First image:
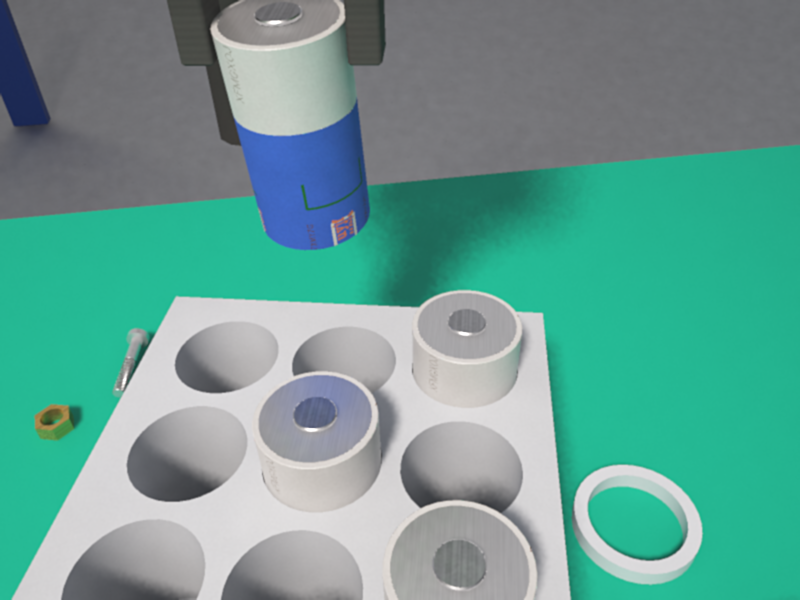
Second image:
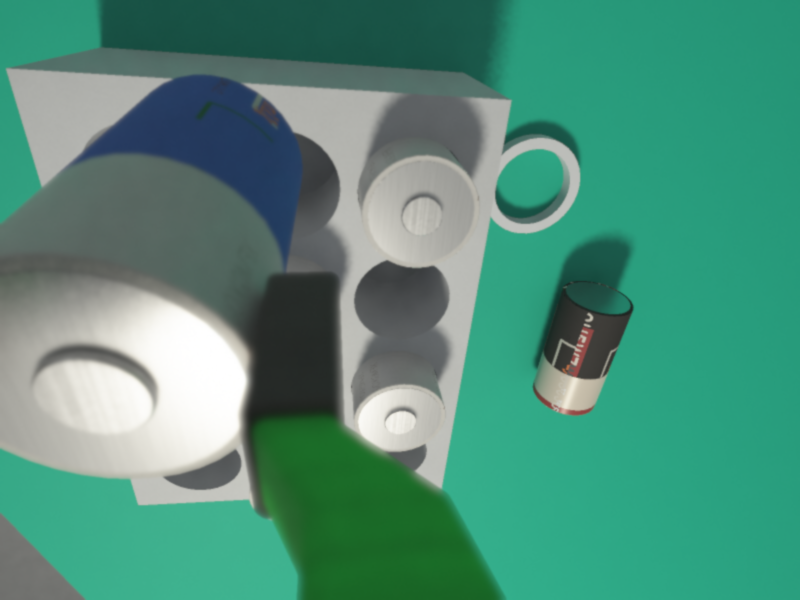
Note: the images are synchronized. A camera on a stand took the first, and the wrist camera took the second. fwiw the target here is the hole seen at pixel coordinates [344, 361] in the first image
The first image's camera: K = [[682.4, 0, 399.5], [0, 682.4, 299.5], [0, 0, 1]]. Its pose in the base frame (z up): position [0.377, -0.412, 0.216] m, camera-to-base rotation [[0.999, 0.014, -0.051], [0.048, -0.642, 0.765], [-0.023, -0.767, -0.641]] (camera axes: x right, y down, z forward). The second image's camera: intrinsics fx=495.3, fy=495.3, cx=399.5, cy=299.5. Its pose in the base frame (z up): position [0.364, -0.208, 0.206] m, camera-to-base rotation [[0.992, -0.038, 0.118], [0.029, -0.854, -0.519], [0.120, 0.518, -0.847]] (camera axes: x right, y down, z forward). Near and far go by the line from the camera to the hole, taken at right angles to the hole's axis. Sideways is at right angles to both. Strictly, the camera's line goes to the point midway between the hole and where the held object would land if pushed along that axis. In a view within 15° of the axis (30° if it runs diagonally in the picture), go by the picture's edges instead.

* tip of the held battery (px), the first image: (316, 215)
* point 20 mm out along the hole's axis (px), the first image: (339, 314)
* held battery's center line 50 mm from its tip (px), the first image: (287, 60)
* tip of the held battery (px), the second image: (219, 161)
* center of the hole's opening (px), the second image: (283, 188)
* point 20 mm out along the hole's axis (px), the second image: (277, 213)
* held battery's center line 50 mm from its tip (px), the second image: (135, 321)
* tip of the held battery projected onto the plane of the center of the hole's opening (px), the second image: (248, 117)
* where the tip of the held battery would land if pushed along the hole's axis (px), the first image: (328, 319)
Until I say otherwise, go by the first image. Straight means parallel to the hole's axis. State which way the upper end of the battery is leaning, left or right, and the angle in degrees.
Left, 3 degrees
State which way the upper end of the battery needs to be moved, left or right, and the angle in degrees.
Right, 3 degrees
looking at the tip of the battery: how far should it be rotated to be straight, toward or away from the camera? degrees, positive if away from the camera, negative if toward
-6°
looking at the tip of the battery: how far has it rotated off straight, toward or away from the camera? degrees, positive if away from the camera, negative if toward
+6°
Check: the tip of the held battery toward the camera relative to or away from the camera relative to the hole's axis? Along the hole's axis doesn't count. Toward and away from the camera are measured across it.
away
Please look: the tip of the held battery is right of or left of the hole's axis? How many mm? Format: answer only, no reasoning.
left, 3 mm
